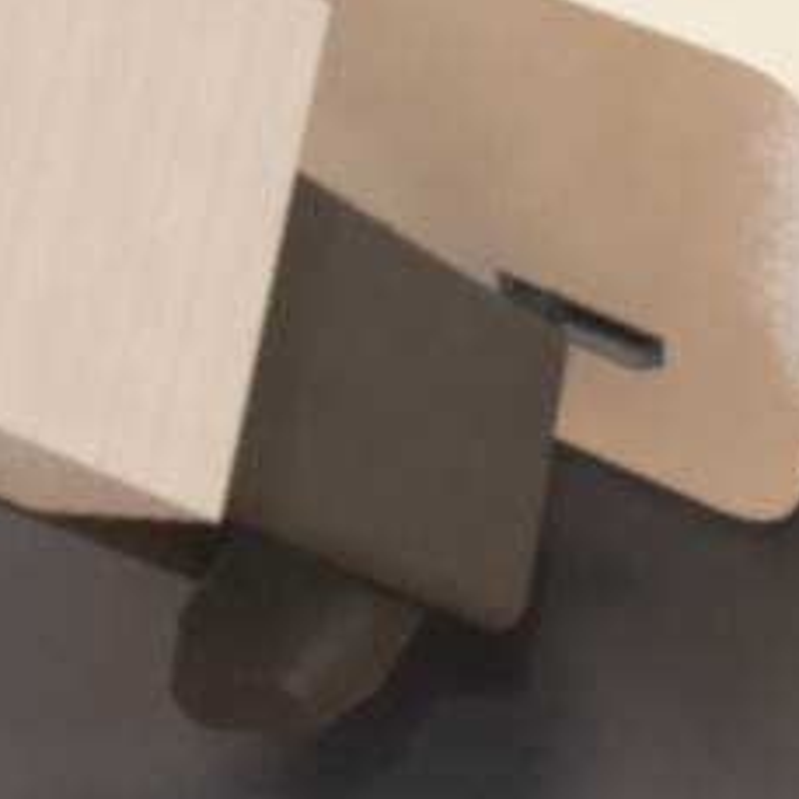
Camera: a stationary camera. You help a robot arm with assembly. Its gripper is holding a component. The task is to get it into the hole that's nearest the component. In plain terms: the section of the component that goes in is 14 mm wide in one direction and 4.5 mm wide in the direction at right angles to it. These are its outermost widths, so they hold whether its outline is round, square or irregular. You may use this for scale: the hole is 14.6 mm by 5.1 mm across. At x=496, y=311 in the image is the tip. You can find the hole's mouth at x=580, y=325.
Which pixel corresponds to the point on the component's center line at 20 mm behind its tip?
x=394, y=469

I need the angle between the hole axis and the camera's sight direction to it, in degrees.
58.6

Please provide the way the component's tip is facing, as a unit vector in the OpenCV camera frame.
[0.44, -0.58, 0.68]

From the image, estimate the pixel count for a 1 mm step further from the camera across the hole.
6.2

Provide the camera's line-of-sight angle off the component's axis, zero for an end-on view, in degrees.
47.6

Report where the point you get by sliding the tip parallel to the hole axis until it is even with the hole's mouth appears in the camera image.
x=511, y=289

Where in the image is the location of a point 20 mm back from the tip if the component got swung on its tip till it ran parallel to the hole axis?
x=373, y=488

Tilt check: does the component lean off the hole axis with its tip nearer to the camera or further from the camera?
Further

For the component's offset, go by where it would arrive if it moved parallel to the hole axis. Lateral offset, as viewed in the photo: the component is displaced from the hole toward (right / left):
Left

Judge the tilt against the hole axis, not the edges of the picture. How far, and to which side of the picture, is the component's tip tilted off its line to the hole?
1.6° to the left

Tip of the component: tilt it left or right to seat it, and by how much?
Right by 1.6°

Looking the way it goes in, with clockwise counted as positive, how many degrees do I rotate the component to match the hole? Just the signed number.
+24.3

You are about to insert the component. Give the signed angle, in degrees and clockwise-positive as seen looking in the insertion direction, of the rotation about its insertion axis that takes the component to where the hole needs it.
+24.3°
